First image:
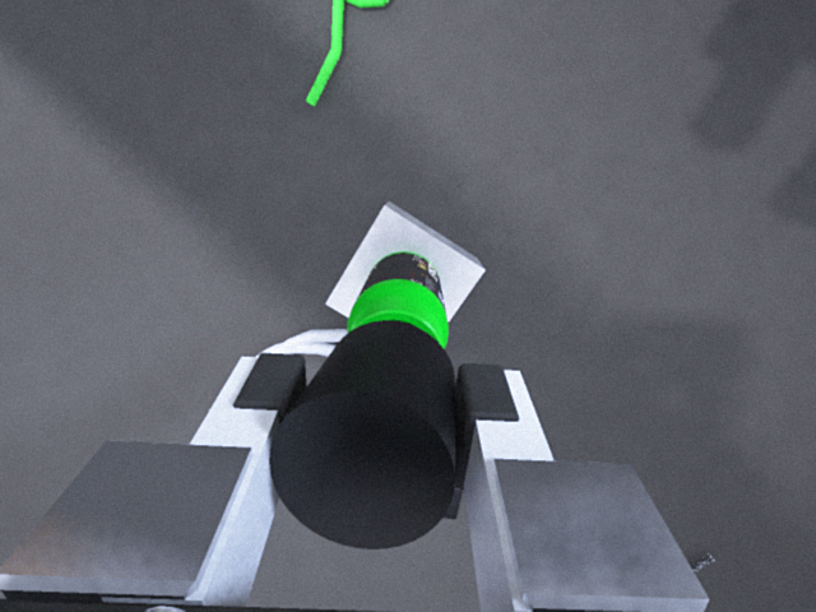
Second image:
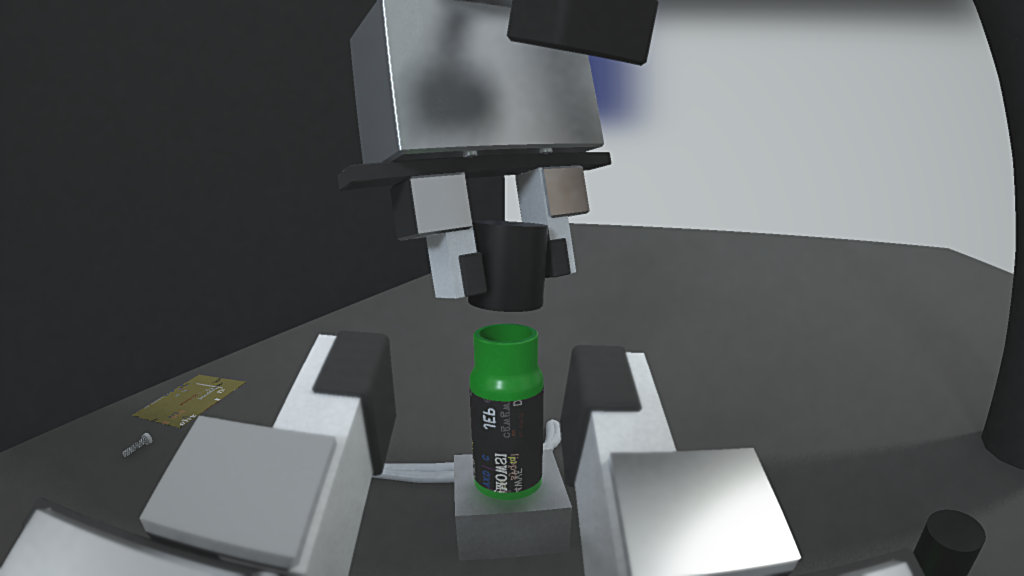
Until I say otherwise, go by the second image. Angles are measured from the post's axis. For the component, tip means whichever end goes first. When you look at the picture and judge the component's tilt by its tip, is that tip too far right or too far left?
The tip is too far left.
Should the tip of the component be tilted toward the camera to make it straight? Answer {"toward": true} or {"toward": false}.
{"toward": false}
